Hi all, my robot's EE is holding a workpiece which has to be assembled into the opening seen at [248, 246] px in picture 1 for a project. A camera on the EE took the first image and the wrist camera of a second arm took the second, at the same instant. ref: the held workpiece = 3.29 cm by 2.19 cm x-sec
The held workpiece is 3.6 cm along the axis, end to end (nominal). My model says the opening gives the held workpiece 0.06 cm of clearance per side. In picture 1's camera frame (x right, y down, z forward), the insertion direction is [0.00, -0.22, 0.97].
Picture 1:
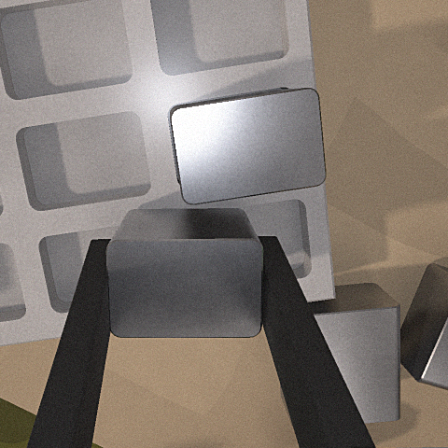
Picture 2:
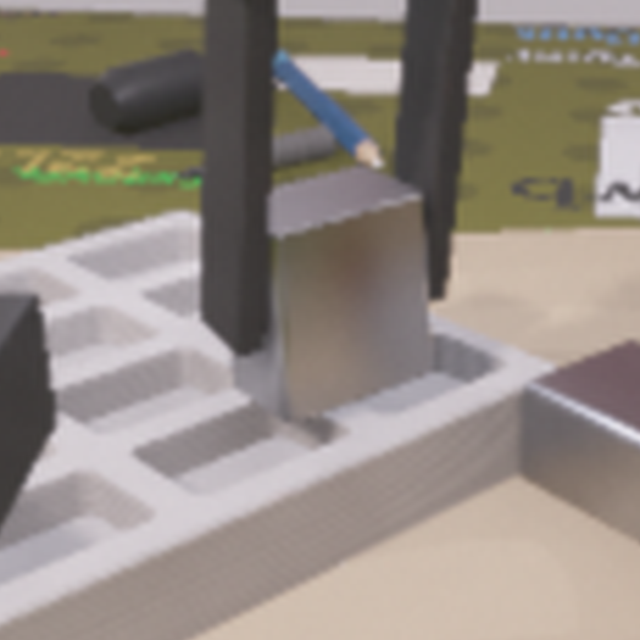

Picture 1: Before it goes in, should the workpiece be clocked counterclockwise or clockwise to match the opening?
counterclockwise
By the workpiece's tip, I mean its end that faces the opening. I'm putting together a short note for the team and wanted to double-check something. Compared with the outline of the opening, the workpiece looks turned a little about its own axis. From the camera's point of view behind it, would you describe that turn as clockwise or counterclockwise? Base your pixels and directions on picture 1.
Clockwise
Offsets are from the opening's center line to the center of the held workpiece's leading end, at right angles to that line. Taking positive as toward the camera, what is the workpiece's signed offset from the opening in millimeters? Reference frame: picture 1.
+6 mm
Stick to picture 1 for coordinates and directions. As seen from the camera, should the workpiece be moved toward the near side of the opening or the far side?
far
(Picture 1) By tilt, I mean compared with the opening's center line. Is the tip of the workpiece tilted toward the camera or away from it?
away
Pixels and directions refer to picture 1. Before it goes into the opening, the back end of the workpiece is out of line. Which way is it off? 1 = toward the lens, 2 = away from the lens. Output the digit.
1
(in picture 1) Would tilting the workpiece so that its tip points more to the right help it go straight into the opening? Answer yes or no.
no
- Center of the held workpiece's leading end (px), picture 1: [186, 247]
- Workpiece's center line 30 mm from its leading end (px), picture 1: [185, 280]
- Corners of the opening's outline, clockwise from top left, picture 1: [182, 215], [304, 197], [312, 276], [194, 293]
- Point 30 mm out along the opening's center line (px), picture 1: [266, 280]
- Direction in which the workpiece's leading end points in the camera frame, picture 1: [0.04, -0.21, 0.98]
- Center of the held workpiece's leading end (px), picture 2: [333, 379]
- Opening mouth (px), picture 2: [412, 371]
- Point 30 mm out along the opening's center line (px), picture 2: [411, 228]
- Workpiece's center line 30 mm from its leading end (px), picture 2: [321, 231]
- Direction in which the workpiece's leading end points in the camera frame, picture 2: [0.03, 0.93, 0.37]
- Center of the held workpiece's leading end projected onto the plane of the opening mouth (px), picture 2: [334, 394]
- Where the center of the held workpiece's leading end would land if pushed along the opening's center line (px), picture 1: [185, 244]
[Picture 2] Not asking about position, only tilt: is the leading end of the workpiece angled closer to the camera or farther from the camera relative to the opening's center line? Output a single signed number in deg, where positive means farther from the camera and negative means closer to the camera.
0
